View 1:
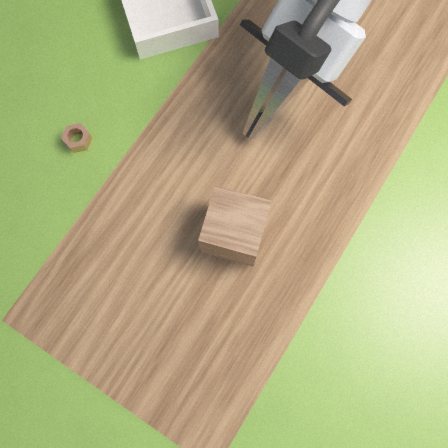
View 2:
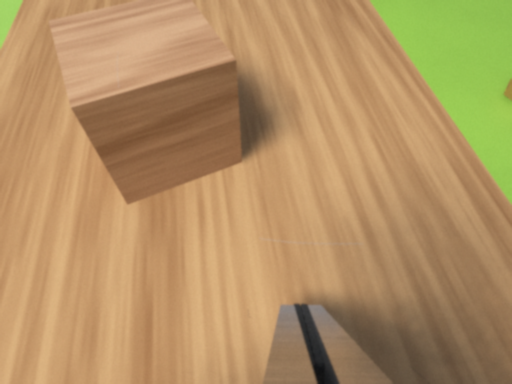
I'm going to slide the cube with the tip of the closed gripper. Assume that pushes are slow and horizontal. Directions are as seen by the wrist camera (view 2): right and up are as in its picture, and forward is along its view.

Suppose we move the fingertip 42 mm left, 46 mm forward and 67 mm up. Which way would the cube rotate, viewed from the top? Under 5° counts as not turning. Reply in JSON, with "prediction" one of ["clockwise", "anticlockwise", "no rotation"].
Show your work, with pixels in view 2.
The push goes from [299, 315] to [192, 128].
In view 2, it goes mostly up.
The center of mass is at [155, 98]. Projected to the push's height, it's at [162, 122].
The push's line passes right of the center of mass.
Pushing up, right of the center of mass, turns it counterclockwise.
Answer: {"prediction": "anticlockwise"}
